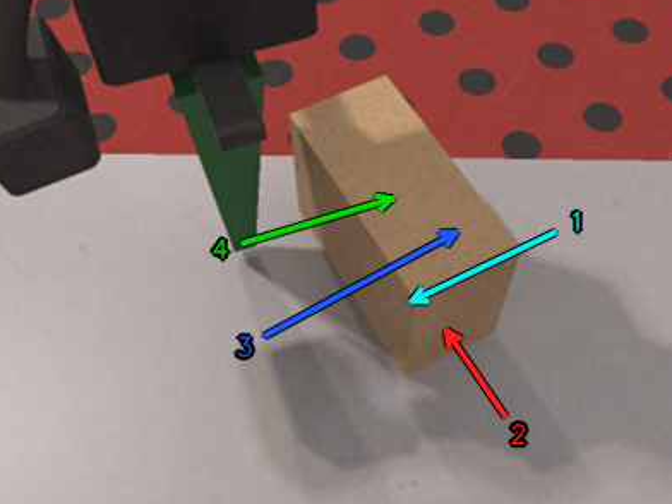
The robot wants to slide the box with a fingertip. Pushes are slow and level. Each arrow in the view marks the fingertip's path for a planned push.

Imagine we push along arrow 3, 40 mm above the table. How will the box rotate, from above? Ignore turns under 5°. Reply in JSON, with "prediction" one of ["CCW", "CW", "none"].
{"prediction": "CCW"}
